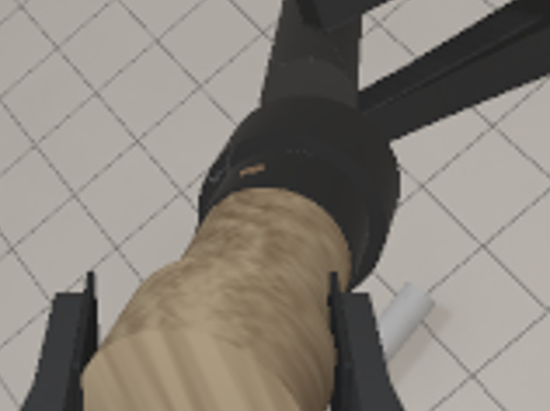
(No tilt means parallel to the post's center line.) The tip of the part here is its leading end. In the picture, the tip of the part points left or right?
right
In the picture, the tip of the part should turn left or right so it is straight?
left
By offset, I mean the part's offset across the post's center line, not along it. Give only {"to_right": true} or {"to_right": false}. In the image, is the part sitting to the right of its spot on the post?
{"to_right": true}
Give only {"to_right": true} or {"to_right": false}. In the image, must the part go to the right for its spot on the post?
{"to_right": false}
